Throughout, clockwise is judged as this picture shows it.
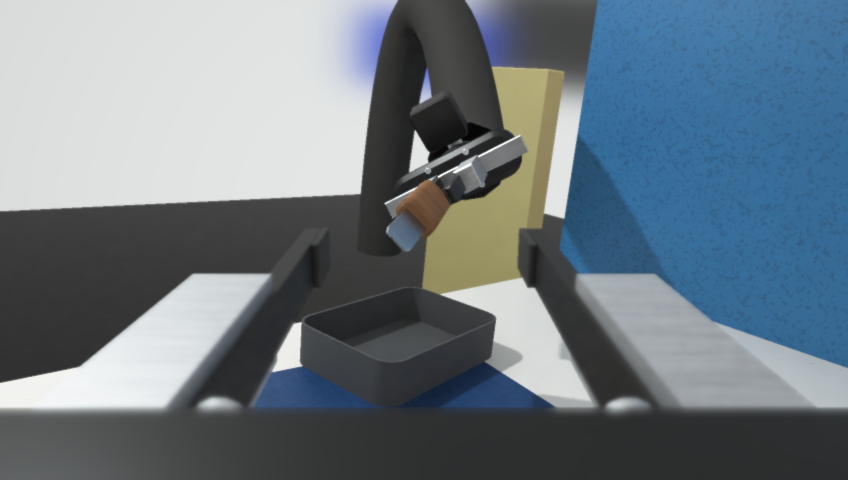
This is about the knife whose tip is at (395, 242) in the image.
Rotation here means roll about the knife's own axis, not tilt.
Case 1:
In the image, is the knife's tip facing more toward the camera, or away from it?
Toward
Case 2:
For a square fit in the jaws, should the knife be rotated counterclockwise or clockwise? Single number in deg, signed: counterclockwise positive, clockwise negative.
-17
